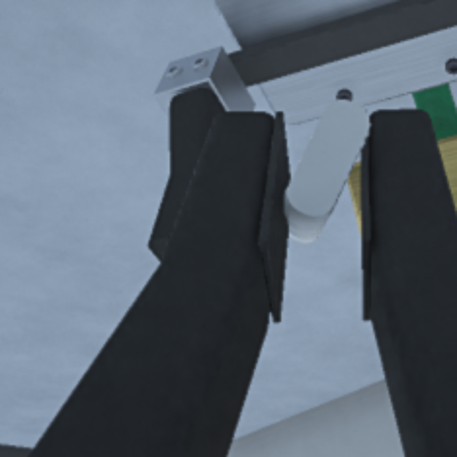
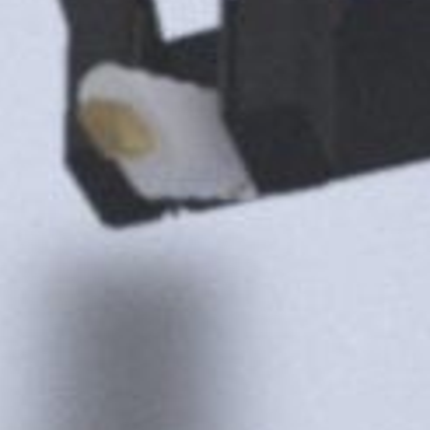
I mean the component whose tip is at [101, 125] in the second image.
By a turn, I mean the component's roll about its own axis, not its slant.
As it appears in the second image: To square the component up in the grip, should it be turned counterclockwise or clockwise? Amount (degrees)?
clockwise, 25°

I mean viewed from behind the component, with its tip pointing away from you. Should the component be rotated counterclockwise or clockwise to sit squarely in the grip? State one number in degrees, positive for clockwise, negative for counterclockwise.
-25

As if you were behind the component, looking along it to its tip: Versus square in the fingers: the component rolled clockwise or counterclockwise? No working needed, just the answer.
clockwise

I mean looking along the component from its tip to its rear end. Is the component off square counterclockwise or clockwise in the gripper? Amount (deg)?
counterclockwise, 25°
